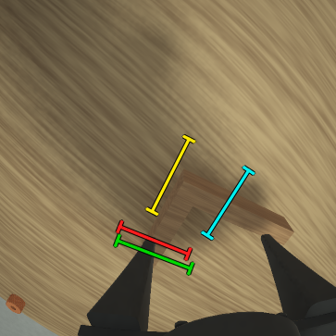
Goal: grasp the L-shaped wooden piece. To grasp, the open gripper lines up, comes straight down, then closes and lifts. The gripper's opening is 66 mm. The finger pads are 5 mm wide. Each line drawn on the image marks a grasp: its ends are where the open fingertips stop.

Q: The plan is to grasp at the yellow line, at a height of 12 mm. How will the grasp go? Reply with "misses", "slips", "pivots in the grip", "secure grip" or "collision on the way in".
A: misses
